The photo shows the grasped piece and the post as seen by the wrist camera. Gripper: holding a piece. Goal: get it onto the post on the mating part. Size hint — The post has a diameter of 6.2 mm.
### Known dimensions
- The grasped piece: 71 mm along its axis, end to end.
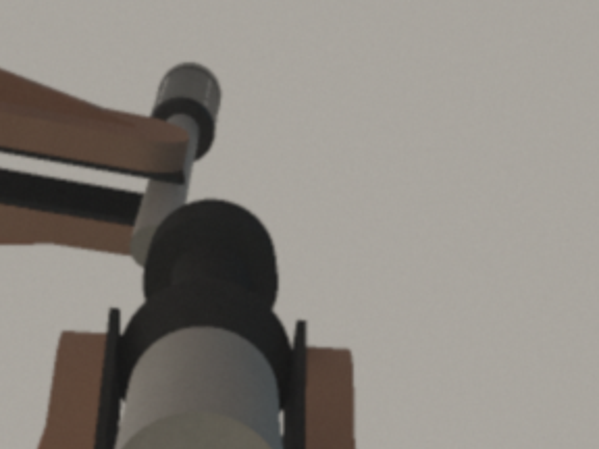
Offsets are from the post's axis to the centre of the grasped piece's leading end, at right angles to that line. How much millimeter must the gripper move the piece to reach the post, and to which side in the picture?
7.7 mm to the left
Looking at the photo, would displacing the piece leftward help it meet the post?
Yes
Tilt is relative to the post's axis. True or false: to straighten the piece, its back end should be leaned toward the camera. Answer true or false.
false
